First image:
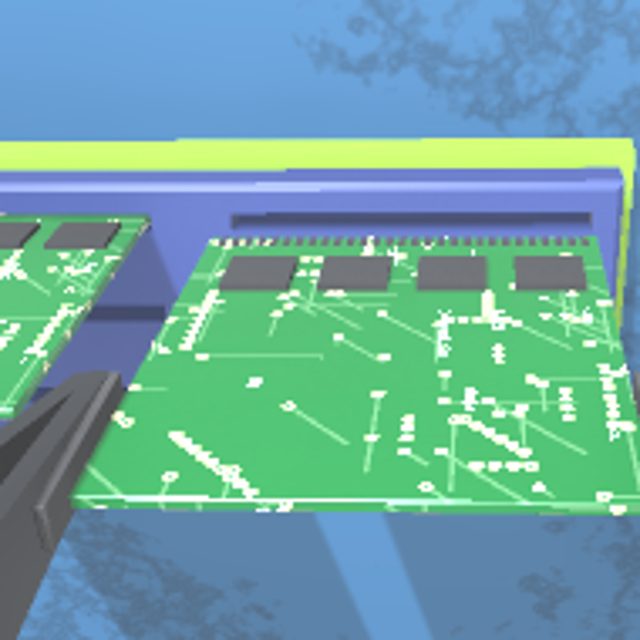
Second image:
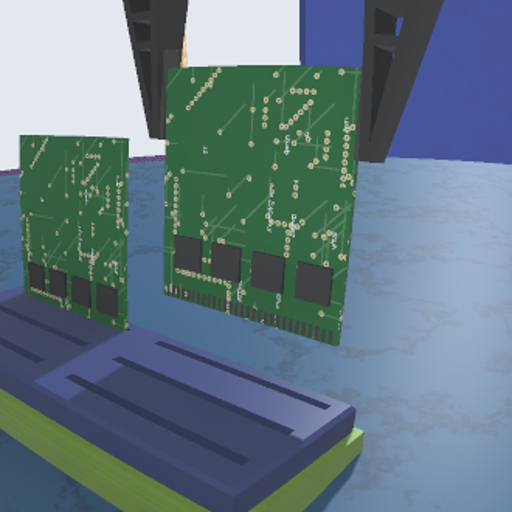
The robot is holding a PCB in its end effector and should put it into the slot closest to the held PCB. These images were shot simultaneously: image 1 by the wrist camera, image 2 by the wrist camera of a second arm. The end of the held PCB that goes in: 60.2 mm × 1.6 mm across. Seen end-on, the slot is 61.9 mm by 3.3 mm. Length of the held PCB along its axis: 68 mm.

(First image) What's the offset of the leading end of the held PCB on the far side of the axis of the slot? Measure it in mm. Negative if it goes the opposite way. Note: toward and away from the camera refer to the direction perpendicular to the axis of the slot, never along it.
-2.9
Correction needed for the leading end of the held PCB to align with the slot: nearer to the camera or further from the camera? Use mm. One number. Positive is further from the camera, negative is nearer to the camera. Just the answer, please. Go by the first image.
2.9
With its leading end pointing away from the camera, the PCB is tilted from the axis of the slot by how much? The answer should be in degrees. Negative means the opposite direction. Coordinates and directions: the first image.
0
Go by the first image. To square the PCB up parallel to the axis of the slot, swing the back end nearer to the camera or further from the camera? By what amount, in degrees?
0 degrees
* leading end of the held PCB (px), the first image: (402, 241)
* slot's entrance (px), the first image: (410, 221)
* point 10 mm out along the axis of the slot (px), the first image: (407, 244)
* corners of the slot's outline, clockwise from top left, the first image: (229, 213), (593, 211), (592, 230), (231, 231)
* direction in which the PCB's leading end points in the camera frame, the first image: [0.05, -0.52, 0.85]
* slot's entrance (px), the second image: (234, 371)
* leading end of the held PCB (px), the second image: (243, 317)
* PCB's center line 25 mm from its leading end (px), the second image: (247, 228)
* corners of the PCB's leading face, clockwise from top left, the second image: (165, 295), (169, 294), (336, 344), (332, 346)
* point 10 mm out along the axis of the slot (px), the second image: (236, 338)
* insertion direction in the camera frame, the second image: [-0.06, 0.90, 0.44]
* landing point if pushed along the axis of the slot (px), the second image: (239, 368)
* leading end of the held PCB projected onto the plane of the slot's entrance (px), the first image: (407, 205)
